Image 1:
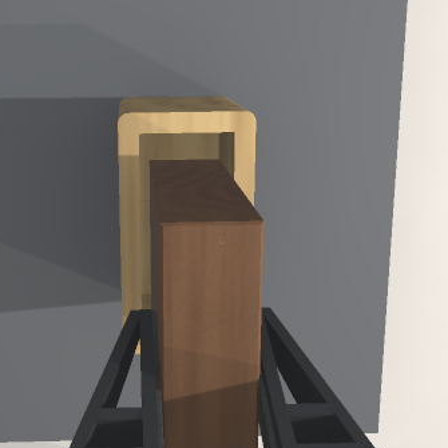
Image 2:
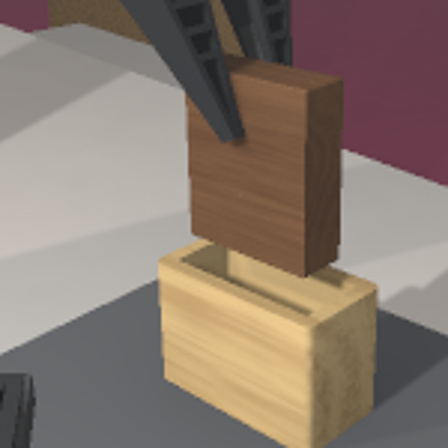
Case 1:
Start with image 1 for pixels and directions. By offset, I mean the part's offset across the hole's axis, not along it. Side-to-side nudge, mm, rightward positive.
1.7 mm

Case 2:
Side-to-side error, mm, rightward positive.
-1.7 mm

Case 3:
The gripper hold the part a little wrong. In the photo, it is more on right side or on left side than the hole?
Left side

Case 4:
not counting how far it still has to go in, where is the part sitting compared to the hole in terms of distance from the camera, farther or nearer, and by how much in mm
farther, 1.2 mm

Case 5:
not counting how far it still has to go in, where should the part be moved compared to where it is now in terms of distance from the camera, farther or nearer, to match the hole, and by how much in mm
nearer, 1.2 mm

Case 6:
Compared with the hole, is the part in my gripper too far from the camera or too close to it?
It's too far from the camera.
